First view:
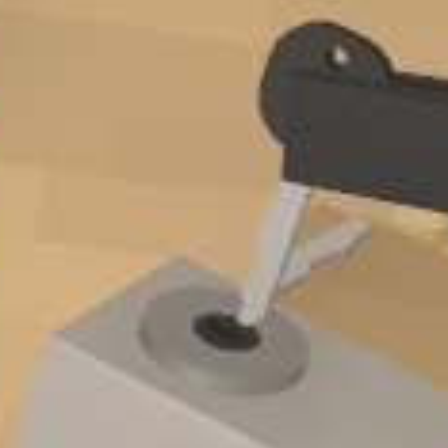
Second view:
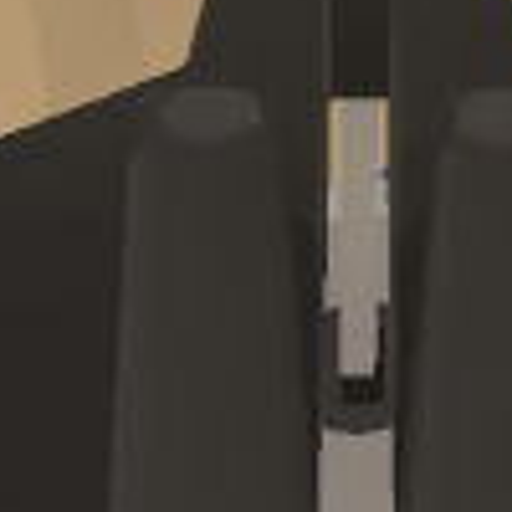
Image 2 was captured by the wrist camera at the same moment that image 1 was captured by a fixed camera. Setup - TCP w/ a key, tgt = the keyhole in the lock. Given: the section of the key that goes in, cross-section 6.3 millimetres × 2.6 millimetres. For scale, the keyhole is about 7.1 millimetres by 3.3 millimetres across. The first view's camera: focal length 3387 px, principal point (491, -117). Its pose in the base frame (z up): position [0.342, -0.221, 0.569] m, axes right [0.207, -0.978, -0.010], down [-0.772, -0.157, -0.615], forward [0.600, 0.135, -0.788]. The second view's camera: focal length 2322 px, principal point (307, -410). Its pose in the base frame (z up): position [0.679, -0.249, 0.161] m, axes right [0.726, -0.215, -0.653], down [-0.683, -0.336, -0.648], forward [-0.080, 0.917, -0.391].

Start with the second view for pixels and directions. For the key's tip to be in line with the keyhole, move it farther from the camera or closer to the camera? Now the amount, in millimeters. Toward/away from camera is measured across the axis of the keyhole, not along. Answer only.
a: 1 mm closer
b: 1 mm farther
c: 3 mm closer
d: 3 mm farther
d

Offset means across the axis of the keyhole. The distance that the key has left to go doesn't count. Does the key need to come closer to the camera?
No.

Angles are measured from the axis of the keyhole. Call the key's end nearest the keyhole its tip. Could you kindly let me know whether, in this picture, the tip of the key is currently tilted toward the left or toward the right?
The tip is tilted toward the left.

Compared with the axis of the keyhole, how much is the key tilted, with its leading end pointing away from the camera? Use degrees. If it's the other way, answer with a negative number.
1

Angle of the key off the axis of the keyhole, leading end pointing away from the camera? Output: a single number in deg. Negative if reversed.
1
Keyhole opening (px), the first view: (226, 332)
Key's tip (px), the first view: (245, 322)
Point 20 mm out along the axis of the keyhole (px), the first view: (254, 236)
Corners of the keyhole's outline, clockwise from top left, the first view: (205, 327), (214, 320), (248, 338), (239, 344)
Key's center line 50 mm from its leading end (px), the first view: (335, 69)
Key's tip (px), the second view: (357, 365)
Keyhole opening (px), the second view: (361, 366)
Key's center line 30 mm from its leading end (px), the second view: (358, 72)
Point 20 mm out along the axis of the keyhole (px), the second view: (331, 180)
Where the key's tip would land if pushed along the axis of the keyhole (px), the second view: (362, 396)
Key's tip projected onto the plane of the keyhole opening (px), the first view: (240, 339)

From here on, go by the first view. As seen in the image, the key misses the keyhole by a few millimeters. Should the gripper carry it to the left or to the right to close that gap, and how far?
To the left, 3 mm

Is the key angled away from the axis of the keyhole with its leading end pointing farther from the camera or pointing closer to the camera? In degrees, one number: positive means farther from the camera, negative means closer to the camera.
-6

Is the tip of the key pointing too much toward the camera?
Yes

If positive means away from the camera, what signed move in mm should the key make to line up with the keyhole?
+1 mm

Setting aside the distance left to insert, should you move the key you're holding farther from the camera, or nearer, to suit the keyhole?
Farther
